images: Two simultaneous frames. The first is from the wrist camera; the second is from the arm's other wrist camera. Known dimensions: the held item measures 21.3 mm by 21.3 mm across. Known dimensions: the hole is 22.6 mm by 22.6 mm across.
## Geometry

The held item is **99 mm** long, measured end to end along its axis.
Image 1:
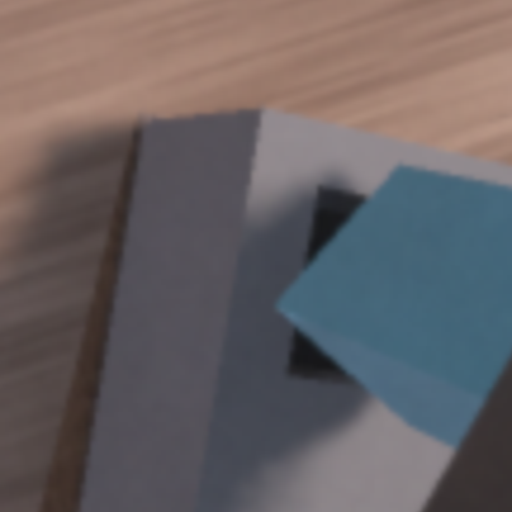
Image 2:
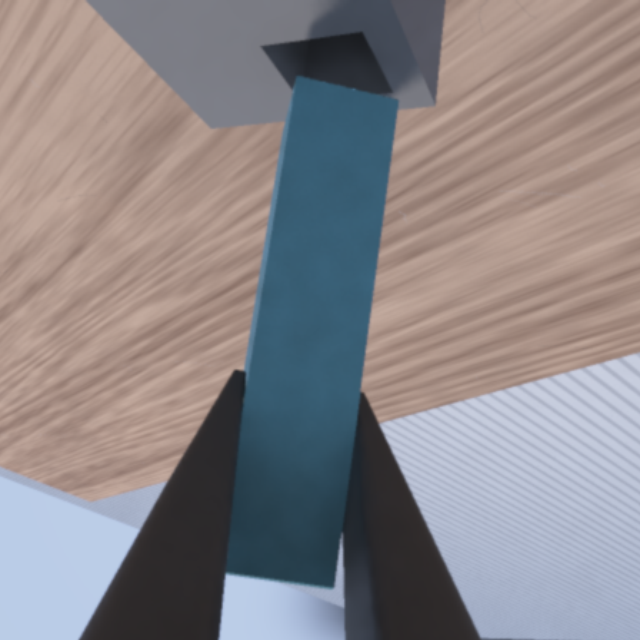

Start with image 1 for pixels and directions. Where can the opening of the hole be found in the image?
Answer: (391,297)
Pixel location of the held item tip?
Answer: (401,295)
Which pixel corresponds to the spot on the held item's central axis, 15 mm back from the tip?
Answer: (452,314)
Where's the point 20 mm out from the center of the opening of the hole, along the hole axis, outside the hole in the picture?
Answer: (459,306)
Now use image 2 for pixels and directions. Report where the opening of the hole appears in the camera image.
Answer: (329,70)
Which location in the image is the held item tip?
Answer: (337,115)
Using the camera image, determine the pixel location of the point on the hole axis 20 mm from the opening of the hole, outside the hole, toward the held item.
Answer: (319,157)
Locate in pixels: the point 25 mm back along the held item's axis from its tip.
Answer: (321,223)
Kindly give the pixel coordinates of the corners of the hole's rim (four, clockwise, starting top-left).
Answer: (260,46), (362,31), (393,92), (301,102)
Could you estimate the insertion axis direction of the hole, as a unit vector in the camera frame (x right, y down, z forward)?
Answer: [0.11, -0.99, 0.12]
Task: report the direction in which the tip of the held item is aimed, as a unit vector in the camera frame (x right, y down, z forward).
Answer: [0.14, -0.97, 0.19]
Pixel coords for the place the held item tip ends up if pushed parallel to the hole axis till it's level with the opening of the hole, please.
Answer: (343,68)
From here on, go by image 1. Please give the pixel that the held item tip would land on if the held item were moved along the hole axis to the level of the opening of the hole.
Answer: (367,291)
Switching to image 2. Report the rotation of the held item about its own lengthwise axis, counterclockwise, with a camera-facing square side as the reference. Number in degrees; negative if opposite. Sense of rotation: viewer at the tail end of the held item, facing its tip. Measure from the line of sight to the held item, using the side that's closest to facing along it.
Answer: -7
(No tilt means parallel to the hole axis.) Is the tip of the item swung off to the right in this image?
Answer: Yes.
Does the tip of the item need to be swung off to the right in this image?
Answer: No.
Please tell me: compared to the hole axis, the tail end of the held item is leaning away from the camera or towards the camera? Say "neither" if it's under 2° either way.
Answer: Towards
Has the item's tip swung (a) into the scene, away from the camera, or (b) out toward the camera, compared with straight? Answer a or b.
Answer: a
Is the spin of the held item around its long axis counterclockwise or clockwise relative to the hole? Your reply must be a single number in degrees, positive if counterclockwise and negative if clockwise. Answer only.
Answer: -31
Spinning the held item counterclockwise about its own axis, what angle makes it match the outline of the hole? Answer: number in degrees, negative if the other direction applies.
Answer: 31
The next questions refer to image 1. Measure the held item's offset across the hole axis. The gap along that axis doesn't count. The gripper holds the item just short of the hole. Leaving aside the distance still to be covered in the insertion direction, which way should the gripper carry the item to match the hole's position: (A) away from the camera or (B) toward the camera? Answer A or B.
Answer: A
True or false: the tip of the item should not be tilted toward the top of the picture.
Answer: True
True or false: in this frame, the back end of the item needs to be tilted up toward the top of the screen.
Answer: True
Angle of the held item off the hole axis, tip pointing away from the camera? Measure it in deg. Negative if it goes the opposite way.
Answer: 0
